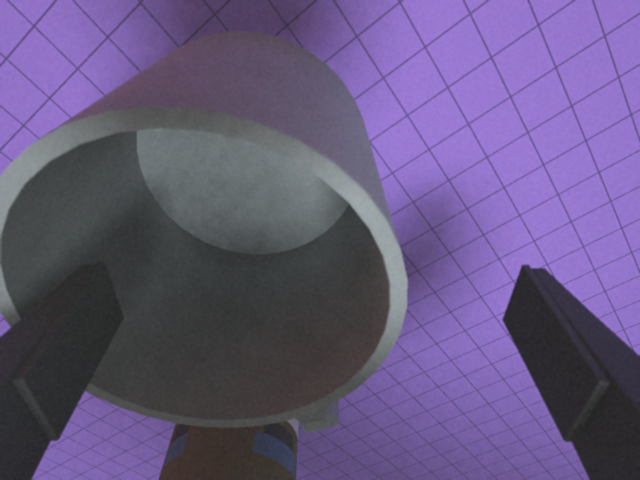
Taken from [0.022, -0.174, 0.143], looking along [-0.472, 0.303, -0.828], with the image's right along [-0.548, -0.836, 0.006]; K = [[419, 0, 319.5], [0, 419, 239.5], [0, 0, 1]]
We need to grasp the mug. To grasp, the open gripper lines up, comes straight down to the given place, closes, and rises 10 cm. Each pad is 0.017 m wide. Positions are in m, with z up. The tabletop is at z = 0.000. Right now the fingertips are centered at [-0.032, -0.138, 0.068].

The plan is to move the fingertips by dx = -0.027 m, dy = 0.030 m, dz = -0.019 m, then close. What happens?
It's held firmly, and lifts cleanly.

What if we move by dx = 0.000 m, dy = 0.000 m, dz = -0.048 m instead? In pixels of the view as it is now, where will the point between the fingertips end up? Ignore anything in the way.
[315, 195]

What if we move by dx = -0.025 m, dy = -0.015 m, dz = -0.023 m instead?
[402, 271]
